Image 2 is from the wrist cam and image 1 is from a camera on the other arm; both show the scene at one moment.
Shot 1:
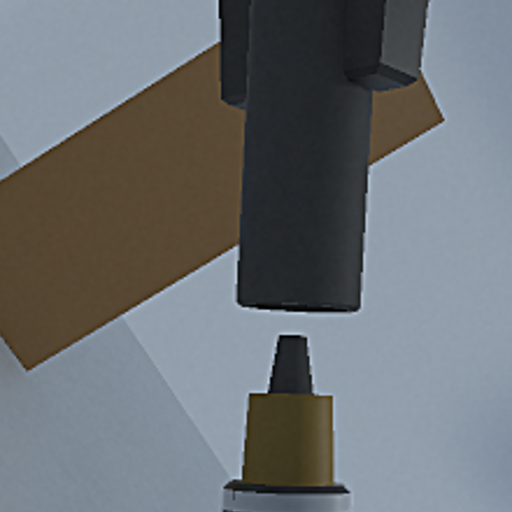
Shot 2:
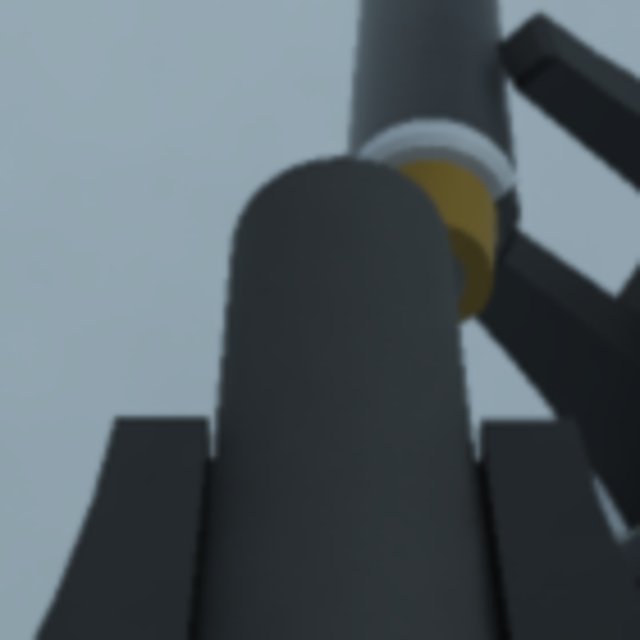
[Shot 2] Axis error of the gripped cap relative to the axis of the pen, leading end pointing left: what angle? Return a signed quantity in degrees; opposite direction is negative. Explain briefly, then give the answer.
Leading end at (340, 251)
30 mm back along its center line: (346, 633)
If it were straight, that would be at (309, 620)
The difference has a component of 37.7 px right
At about 25.59 px/mm, that's 37.7 / 25.59 = 1.5 mm
Its back end leans asin(1.5 / 30) = 3° that way, so its leading end points left
Answer: 3
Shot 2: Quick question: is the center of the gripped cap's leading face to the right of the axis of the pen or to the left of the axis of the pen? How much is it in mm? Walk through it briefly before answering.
Leading end at (340, 251), pen at (431, 322)
Gap along the axis ≈ 3.3 mm
Pushed straight on, it lands at (342, 222)
Its miss has a component of 92.5 px left
Scale that way ≈ 17.97 px/mm
Offset = 92.5 / 17.97 = 5.1 mm
Answer: 5.1 mm left
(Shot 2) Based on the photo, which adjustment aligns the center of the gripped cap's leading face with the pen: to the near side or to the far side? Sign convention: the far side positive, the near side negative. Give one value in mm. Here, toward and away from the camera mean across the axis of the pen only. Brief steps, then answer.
Shot 2: leading end at (340, 251), pen at (431, 322)
Shot 1: leading end at (297, 308), pen at (292, 336)
Let g be the gap along the axis, d the offset away from shot 2's camera, and s the offset to the right in shot 2
s ≈ -5.2 mm
In shot 2 it looks -3.7 mm out along the axis: 0.51 g + 0.86 d + 0.04 s = -3.7
In shot 1 it looks 2.6 mm out along the axis: 1.0 g + 0.06 d + 0.06 s = 2.6
Solving: g = 3.3 mm, d = -6.0 mm
Answer: 6.0
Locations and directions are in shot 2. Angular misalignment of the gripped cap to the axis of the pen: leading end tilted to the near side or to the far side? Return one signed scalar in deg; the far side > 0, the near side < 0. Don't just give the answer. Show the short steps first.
Leading end at (340, 251)
30 mm back along its center line: (346, 633)
If it were straight, that would be at (309, 620)
The difference has a component of 11.8 px to the far side
At about 20.91 px/mm, that's 11.8 / 20.91 = 0.6 mm
Its back end leans asin(0.6 / 30) = 1° that way, so its leading end points to the near side
Answer: -1
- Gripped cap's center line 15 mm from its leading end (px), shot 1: (306, 146)
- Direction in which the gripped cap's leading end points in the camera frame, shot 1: [-0.05, 1.00, 0.07]
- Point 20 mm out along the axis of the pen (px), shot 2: (433, 543)
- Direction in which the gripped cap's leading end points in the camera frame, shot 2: [-0.01, -0.38, 0.93]
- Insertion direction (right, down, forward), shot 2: [0.04, -0.36, 0.93]
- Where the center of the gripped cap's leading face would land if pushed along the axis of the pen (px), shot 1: (296, 343)
